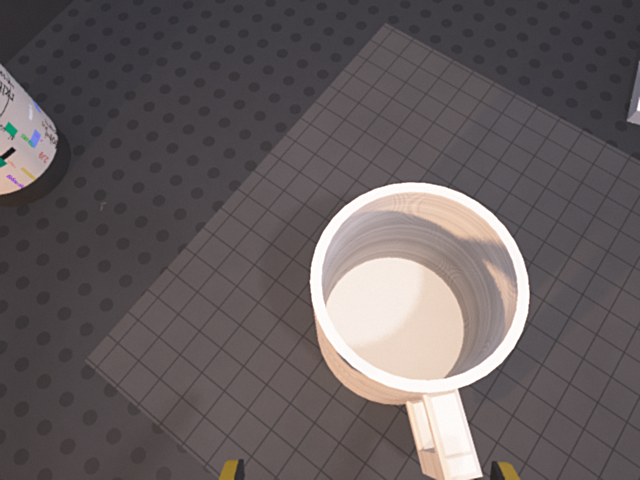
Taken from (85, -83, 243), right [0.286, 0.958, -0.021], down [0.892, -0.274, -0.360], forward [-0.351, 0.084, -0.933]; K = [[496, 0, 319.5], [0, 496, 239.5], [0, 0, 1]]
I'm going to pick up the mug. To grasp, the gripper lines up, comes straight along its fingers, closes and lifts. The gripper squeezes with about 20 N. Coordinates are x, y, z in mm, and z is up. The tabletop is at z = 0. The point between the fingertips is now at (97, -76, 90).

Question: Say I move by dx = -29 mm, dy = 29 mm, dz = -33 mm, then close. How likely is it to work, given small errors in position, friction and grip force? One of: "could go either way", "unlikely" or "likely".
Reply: could go either way

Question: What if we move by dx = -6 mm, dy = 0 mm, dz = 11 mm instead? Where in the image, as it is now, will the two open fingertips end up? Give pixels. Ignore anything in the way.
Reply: (231, 444) and (492, 446)

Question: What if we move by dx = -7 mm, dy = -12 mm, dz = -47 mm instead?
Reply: (230, 448) and (415, 449)

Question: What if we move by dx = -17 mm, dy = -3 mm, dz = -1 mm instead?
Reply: (220, 411) and (455, 412)

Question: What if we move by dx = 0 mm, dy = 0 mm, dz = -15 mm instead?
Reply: (252, 464) and (476, 465)
